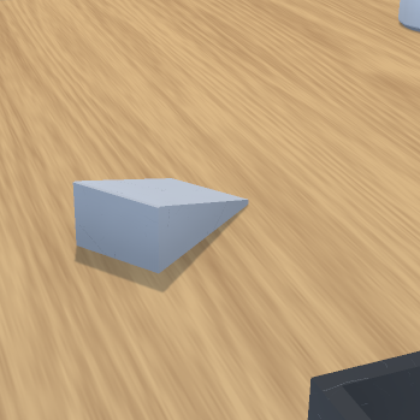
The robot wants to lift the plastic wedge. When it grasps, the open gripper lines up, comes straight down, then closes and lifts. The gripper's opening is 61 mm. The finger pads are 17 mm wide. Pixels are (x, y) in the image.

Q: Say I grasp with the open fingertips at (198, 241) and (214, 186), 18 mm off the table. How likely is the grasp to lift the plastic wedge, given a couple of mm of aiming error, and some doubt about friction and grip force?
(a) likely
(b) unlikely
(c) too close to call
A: b
